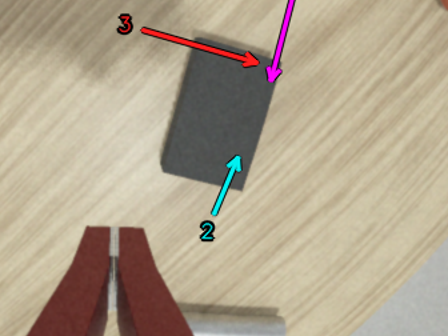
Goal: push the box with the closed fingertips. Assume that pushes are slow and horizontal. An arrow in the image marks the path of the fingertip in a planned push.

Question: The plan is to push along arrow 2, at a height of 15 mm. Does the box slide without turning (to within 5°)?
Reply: No
